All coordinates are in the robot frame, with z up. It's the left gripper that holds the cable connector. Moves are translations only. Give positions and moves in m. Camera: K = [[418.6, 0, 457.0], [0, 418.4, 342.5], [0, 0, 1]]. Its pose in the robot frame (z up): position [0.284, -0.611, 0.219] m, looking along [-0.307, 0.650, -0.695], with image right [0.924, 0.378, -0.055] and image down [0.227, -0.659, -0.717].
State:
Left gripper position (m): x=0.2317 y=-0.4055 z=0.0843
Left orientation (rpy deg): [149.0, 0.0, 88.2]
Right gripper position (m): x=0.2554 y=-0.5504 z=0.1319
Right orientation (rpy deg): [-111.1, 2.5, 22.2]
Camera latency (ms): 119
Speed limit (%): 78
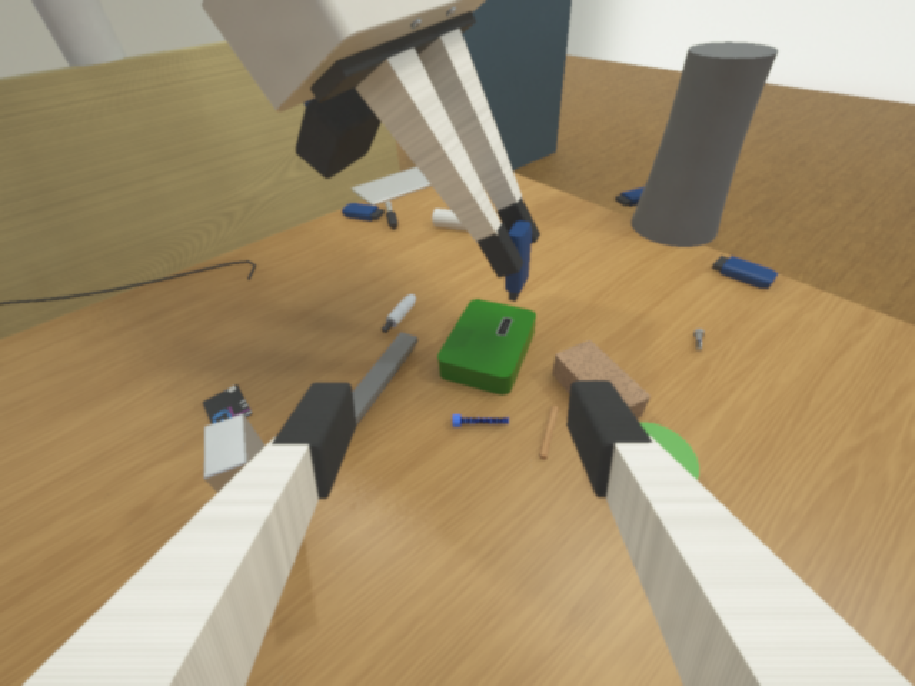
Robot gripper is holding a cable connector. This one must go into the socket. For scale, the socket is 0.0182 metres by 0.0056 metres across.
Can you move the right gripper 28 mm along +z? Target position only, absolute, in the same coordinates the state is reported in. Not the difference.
x=0.2554 y=-0.5504 z=0.1599
